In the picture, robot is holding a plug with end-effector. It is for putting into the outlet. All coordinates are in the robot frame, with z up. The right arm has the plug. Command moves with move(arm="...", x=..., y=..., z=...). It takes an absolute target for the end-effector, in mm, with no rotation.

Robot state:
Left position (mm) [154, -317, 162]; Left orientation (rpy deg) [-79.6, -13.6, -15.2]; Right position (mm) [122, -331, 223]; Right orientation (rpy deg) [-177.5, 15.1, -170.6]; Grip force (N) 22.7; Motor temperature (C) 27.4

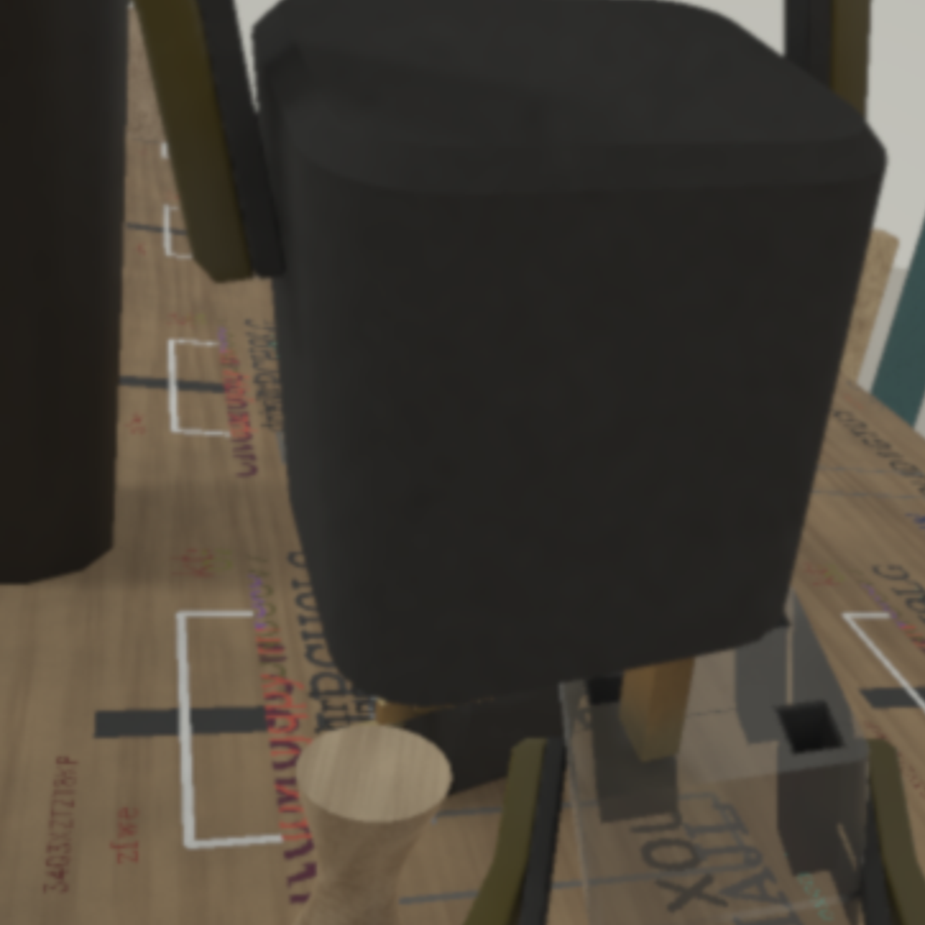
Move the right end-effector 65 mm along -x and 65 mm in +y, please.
move(arm="right", x=57, y=-266, z=223)
